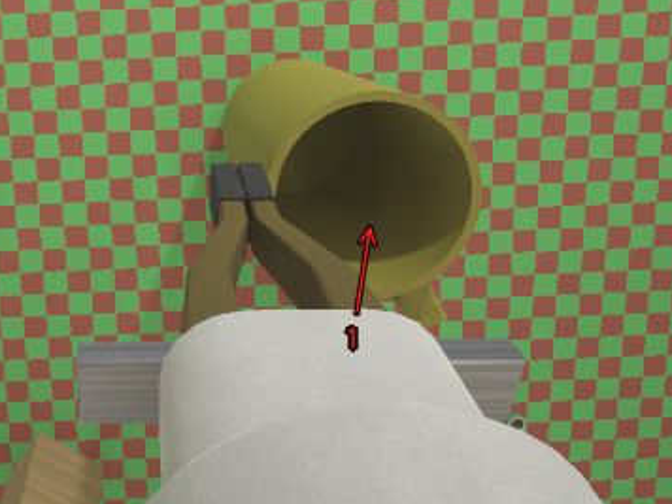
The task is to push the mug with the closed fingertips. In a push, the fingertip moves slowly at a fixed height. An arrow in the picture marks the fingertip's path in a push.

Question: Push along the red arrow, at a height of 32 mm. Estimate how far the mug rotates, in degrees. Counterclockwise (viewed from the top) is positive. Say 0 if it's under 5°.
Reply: 13
